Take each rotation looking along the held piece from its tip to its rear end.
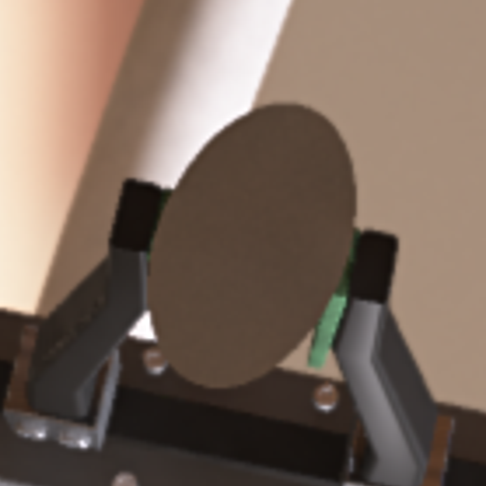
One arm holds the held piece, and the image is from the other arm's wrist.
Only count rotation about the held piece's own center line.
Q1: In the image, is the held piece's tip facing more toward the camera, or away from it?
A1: Toward
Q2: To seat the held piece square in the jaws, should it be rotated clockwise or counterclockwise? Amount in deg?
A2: Counterclockwise, 11°
